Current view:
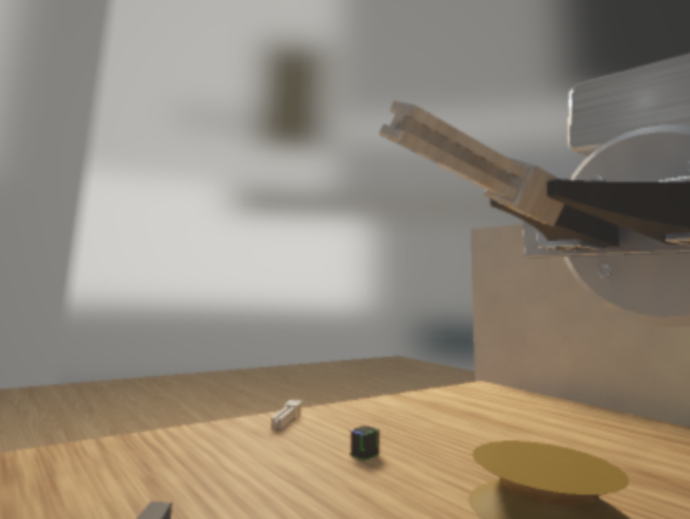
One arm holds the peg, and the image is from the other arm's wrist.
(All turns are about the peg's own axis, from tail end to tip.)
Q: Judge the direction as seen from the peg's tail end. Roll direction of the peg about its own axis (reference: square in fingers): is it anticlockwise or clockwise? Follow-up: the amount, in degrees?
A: 26° anticlockwise

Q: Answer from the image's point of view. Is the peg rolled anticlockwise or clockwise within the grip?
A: clockwise

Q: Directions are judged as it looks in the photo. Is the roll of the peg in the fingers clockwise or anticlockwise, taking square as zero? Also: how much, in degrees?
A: 26° clockwise

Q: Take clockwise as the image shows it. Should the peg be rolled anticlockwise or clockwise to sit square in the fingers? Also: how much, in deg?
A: 26° anticlockwise
